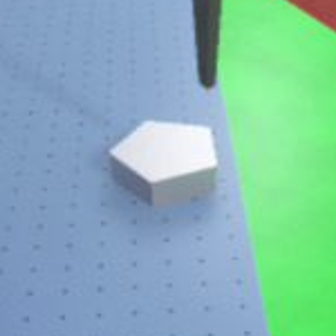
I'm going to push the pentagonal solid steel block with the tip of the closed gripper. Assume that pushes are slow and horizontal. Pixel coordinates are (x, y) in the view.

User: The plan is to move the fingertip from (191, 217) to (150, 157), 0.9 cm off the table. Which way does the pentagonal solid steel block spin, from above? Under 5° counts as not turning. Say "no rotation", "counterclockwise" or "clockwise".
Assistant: clockwise
